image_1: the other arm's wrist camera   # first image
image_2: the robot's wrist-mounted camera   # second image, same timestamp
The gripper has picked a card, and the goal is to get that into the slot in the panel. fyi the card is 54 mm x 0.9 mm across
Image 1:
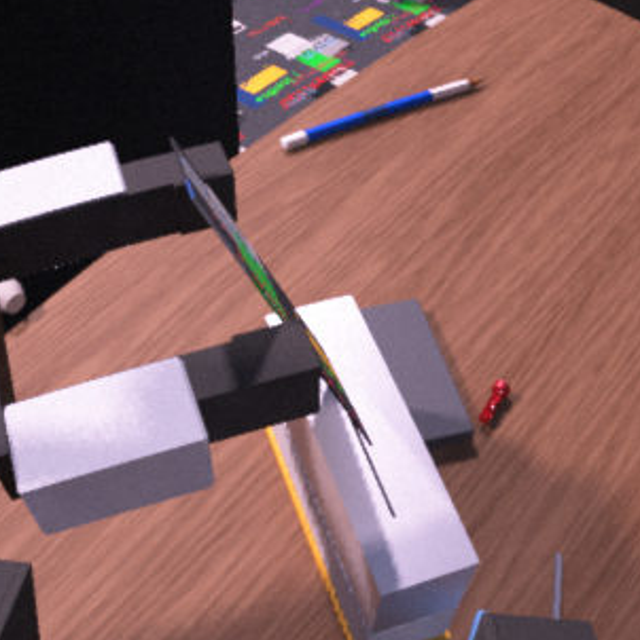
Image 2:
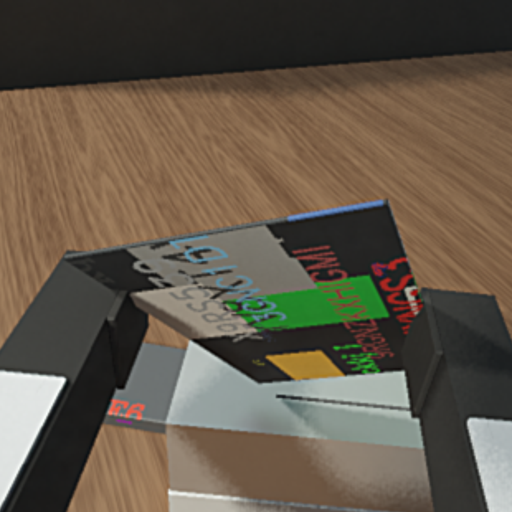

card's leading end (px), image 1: x=345, y=394
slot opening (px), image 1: x=361, y=442
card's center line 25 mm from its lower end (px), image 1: x=304, y=335
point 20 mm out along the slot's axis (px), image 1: x=366, y=407
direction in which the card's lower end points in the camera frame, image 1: [0.50, 0.60, 0.63]
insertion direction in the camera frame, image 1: [0.00, 0.47, 0.88]
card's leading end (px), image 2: x=346, y=374
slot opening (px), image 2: x=363, y=404
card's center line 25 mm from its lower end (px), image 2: x=322, y=348
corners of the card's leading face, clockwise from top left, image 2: x=263, y=380, x=438, y=364, x=438, y=368, x=263, y=383
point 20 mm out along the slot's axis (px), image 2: x=375, y=361
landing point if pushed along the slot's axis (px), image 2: x=338, y=411
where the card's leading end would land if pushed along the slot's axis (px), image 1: x=342, y=425
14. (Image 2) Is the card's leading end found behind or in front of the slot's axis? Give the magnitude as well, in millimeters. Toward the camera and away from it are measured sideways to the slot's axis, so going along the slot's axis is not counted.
5.2 mm in front
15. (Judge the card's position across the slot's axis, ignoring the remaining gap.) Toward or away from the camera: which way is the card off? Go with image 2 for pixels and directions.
Toward the camera
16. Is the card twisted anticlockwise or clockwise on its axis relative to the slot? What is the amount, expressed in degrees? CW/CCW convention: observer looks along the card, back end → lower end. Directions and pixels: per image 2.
0°
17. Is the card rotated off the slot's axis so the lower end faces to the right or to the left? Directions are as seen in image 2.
right
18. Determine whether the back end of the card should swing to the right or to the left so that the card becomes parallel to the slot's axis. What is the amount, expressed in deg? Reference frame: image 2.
16° right
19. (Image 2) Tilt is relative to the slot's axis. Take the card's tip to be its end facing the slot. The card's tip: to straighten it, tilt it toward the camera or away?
Toward, by 30°.
